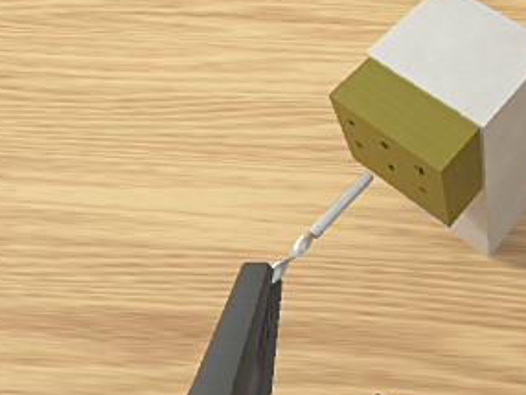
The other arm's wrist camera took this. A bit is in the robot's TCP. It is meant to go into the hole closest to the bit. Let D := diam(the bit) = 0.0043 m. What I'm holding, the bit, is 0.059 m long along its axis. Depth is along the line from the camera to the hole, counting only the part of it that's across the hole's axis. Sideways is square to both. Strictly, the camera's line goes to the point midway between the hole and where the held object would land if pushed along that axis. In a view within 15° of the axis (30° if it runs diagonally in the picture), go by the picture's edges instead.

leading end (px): (369, 174)
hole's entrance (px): (385, 146)
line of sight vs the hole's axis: 73°
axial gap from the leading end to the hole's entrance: 11 mm
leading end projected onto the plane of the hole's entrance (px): (391, 151)
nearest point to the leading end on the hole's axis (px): (363, 169)
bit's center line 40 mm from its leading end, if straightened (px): (278, 269)
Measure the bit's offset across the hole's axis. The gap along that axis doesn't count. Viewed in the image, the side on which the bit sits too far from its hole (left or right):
Right
